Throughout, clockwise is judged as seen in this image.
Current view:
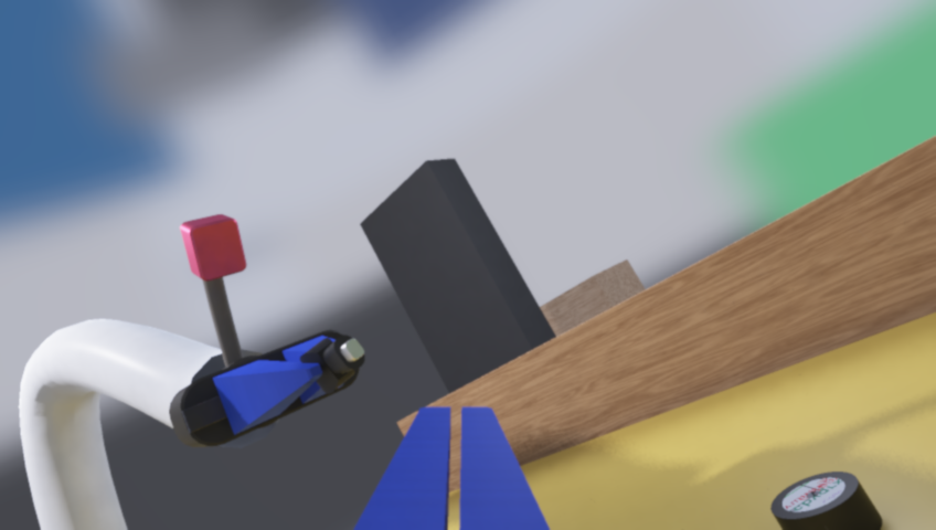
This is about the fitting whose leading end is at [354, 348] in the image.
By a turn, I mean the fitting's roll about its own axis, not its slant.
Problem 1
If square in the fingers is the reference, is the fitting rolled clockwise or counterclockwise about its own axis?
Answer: Counterclockwise
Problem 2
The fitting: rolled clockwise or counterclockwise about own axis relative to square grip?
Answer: Counterclockwise
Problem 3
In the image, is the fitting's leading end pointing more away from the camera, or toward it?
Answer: Toward
